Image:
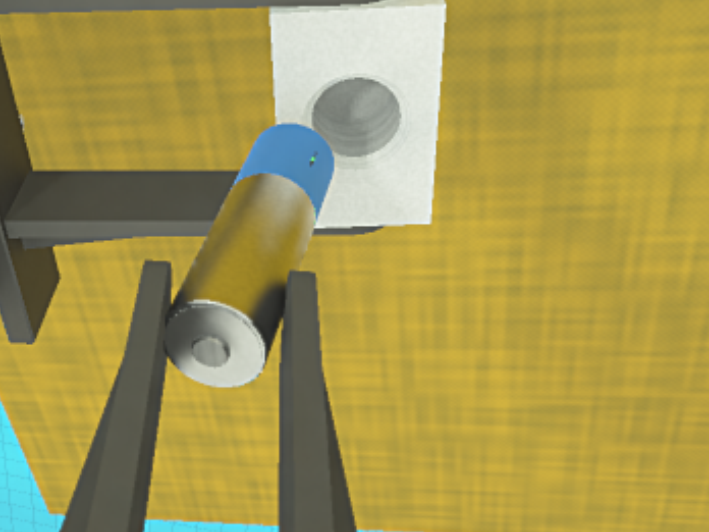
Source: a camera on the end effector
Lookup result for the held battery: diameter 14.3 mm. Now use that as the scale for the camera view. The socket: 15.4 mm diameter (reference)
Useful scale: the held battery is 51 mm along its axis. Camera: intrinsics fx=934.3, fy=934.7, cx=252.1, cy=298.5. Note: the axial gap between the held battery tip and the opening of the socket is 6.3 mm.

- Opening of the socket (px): [356, 123]
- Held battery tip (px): [293, 160]
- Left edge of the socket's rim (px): [311, 126]
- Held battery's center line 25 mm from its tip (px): [258, 241]
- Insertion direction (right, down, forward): [0.03, -0.65, 0.76]
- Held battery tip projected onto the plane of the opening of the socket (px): [292, 141]
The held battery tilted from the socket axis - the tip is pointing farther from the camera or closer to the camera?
Farther
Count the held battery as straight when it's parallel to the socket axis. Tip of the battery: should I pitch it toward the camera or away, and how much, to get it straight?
Toward, 4°
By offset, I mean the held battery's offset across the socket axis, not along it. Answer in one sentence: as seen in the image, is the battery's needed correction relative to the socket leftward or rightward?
Its needed correction is rightward.
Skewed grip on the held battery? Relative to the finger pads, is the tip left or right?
Right
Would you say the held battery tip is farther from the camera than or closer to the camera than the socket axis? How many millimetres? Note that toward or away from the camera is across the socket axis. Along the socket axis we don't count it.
2.6 mm farther
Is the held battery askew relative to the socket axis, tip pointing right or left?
Right
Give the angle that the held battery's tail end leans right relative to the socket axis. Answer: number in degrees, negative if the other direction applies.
-12
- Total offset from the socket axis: 11.4 mm
